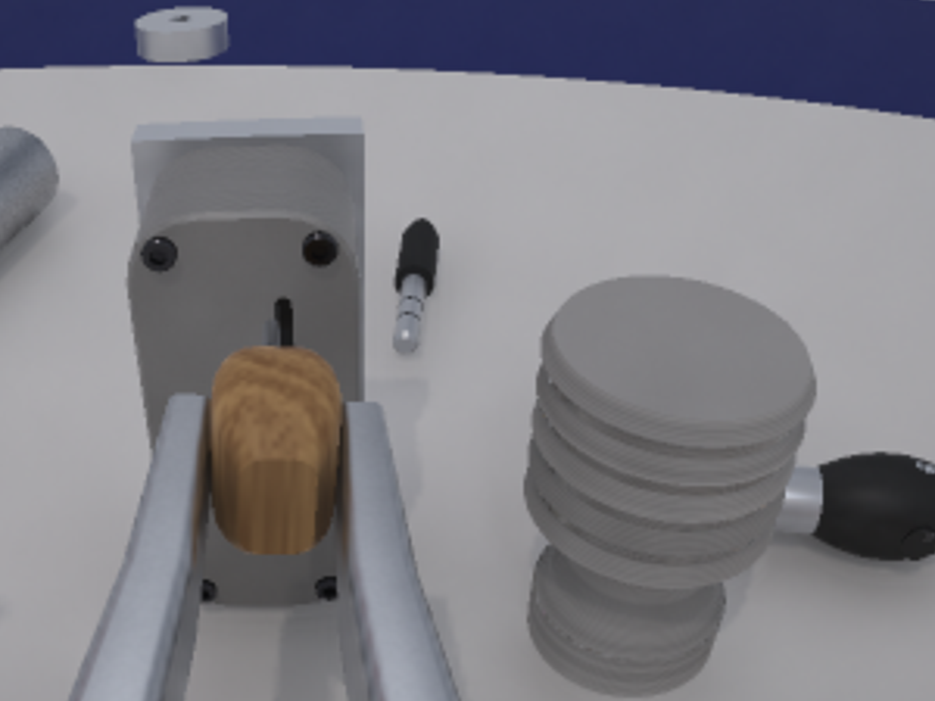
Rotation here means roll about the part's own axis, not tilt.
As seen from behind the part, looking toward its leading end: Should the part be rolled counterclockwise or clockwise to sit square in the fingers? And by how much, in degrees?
clockwise, 0.1 deg
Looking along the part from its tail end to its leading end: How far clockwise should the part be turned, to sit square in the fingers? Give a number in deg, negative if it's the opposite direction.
+0.1
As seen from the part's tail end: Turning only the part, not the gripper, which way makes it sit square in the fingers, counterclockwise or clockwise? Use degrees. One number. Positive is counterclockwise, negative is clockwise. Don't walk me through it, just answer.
-0.1
